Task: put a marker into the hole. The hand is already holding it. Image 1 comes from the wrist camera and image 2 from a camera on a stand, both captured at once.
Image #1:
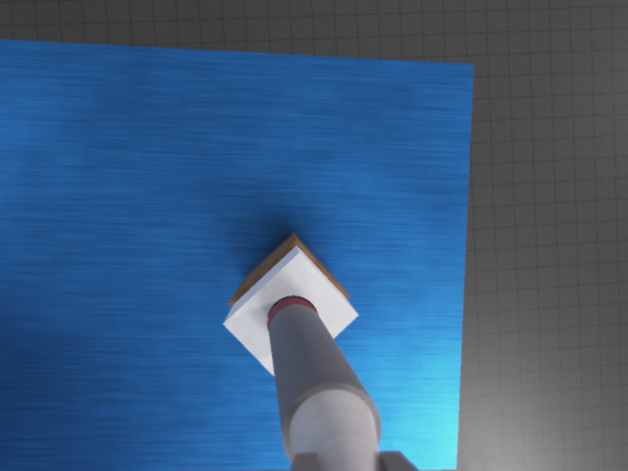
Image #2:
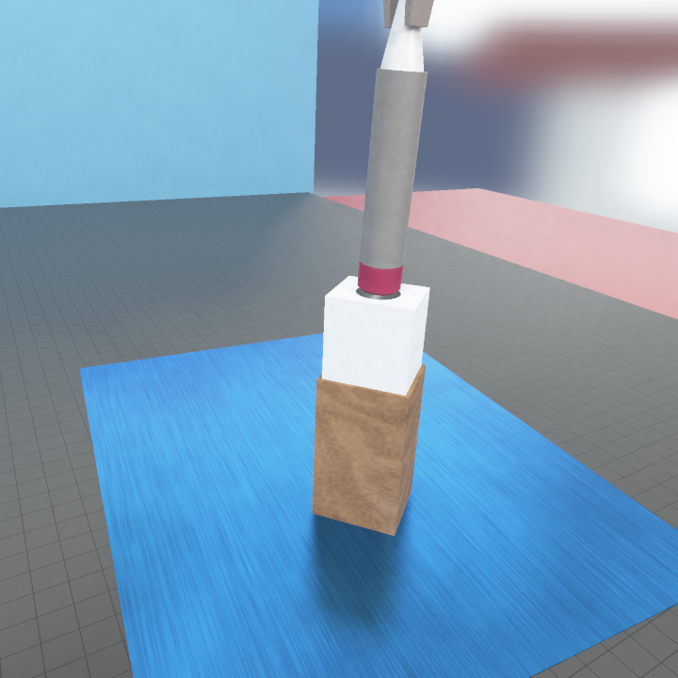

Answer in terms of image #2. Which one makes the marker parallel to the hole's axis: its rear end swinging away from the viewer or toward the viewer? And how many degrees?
Away, 3°

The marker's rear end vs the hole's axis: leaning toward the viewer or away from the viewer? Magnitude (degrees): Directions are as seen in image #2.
Toward, 3°

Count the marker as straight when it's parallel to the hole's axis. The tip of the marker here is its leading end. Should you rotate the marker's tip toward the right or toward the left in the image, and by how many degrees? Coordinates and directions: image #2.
Toward the right, 2°

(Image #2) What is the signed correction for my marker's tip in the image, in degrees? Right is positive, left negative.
2°
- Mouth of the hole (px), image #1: (293, 321)
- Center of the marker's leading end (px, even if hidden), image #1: (293, 323)
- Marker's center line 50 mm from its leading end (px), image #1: (310, 369)
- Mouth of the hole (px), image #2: (378, 292)
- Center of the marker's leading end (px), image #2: (378, 288)
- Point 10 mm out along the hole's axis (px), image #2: (380, 269)
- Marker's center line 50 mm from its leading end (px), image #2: (391, 166)
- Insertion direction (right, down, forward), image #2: [-0.05, 0.92, 0.39]
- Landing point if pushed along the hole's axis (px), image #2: (378, 292)
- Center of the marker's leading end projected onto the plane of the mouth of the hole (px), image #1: (293, 321)
